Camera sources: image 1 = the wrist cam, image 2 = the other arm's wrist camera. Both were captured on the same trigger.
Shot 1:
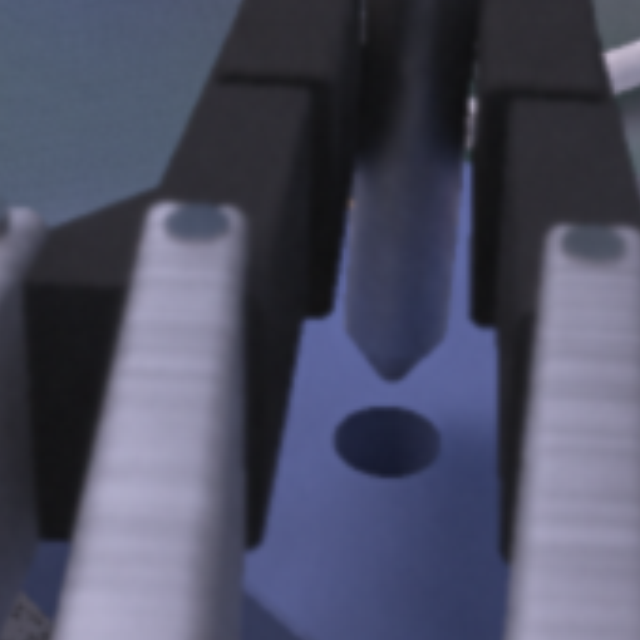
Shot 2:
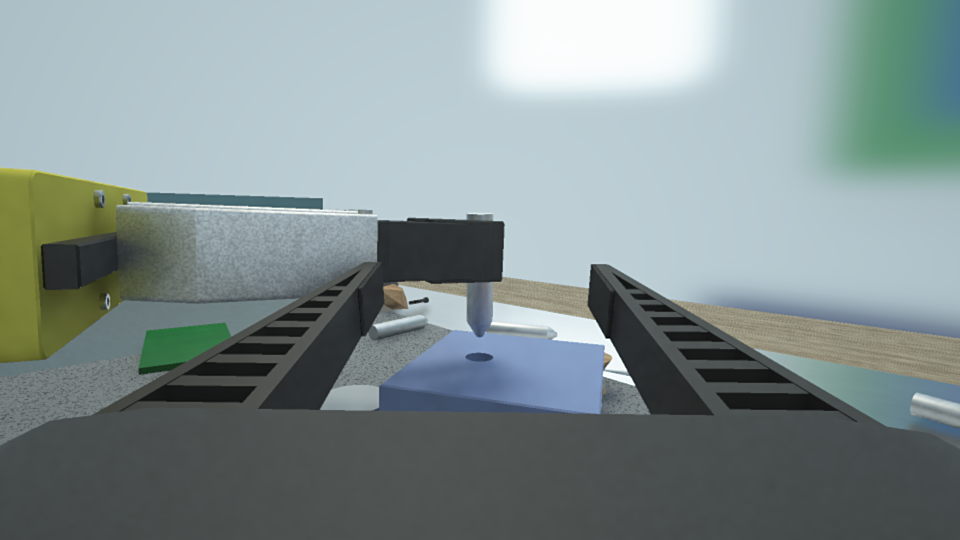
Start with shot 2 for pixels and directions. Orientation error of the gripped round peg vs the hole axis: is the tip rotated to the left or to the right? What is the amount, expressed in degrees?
right, 1 degree
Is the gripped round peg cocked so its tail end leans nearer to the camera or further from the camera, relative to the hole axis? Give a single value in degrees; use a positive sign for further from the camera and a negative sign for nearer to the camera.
-2
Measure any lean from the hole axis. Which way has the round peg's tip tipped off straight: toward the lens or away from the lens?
Away from the lens, by 2°.
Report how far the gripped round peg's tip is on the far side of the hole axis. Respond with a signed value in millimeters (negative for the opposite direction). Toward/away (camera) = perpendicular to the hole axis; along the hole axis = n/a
0.0
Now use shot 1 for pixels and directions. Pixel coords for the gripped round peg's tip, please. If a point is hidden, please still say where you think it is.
(391, 373)
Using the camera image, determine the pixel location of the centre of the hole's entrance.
(387, 440)
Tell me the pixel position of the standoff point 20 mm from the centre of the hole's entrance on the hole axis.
(396, 296)
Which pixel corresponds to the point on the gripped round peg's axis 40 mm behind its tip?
(417, 63)
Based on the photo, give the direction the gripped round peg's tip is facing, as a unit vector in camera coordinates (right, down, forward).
[-0.07, 0.89, 0.44]
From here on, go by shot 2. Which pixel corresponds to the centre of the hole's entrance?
(479, 357)
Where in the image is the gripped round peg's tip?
(479, 336)
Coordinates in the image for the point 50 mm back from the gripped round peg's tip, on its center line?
(480, 224)
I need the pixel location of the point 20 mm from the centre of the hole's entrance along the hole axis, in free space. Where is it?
(480, 313)
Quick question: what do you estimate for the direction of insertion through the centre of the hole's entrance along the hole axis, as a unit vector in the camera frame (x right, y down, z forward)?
[-0.02, 0.99, 0.13]
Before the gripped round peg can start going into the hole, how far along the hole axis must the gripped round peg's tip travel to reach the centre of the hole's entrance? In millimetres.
9.7 mm
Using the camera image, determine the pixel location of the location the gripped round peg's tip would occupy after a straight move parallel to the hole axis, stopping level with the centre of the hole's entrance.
(479, 357)
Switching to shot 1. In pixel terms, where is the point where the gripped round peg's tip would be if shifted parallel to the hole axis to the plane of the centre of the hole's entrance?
(387, 441)
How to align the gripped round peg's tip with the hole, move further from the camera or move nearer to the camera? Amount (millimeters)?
further, 0.1 mm
